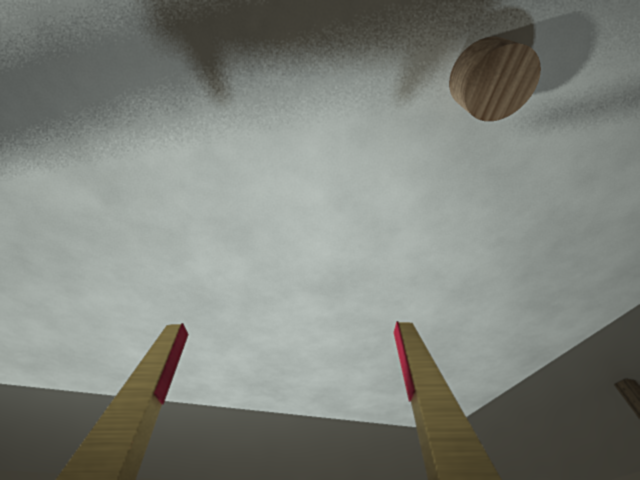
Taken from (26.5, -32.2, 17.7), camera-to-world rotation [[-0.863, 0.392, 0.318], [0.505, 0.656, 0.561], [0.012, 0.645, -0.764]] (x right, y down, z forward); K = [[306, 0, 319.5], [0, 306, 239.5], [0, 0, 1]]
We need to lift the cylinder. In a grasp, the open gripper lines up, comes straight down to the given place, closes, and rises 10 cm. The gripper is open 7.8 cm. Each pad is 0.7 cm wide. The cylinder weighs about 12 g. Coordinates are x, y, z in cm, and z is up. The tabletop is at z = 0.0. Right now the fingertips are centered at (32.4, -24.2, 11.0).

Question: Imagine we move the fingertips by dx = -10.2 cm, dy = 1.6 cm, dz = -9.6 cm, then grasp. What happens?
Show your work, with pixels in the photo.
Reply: Open fingertips: (404, 130) and (549, 130)
Their height above the table: 1.4 cm
Way in: clear.
Between the pads: nothing. They close 0.4 cm to the side of it.
Answer: The fingers miss it, and close on air.

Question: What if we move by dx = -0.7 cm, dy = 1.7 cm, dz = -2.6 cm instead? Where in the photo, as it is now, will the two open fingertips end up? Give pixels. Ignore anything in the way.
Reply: (243, 292) and (411, 291)

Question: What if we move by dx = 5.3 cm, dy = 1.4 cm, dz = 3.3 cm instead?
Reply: (82, 467) and (292, 464)
